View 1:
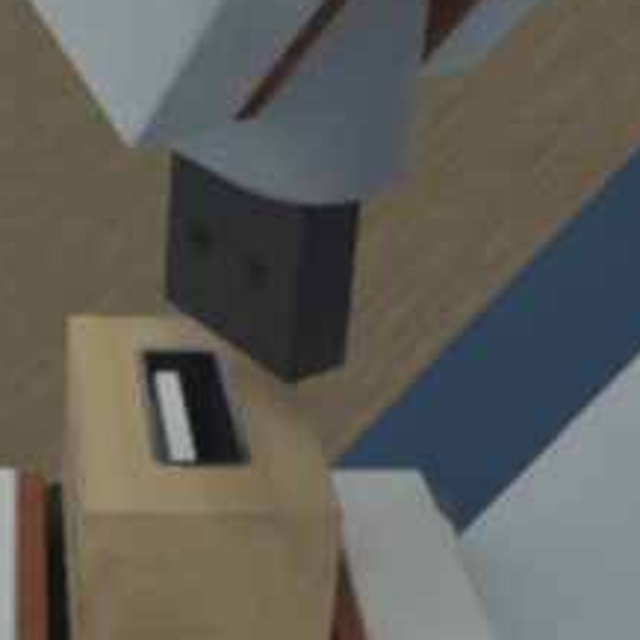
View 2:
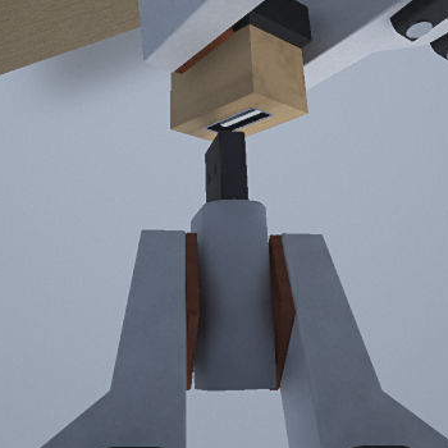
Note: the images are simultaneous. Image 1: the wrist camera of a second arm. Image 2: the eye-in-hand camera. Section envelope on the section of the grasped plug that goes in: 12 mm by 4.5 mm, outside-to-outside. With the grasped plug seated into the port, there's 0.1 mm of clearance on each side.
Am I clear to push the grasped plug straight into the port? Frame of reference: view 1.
Not yet. Roll the grasped plug 30° clockwise, as seen from its back end. Move the grasped plug 3.3 mm to the left and 0.8 mm nearer to the camera. Then guide it straight in.

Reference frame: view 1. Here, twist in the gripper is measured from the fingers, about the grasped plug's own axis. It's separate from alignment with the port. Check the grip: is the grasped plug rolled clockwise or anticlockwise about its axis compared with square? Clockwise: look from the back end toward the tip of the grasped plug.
clockwise
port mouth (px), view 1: [189, 402]
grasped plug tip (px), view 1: [250, 332]
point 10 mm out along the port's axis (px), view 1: [200, 253]
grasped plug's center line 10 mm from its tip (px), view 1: [262, 179]
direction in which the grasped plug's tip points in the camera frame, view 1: [-0.03, 0.95, 0.30]
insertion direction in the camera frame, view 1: [-0.04, 0.95, 0.30]
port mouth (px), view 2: [237, 121]
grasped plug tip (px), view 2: [224, 142]
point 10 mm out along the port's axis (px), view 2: [240, 175]
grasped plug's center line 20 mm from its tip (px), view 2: [228, 262]
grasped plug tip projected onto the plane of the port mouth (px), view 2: [223, 117]
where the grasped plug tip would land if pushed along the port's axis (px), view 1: [244, 400]

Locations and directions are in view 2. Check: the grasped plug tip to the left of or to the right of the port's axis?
left

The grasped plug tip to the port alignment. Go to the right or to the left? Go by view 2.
right
